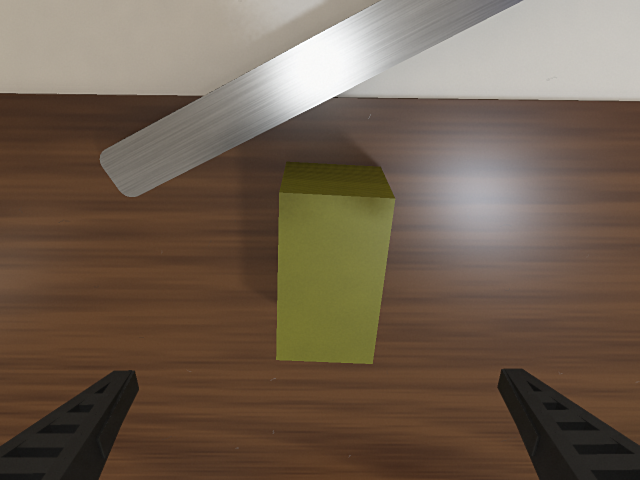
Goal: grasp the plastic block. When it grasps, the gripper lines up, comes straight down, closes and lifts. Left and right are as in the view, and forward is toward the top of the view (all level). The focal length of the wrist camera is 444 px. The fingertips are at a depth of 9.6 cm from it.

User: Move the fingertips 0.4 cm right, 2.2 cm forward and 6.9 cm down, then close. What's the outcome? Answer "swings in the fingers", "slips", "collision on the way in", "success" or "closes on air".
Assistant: success

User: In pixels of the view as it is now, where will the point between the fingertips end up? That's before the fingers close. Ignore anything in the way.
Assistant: (329, 182)

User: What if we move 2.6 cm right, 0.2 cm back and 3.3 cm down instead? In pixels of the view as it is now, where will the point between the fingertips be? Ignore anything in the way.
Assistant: (408, 301)

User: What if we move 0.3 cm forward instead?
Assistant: (318, 367)

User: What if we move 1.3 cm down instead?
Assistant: (318, 341)
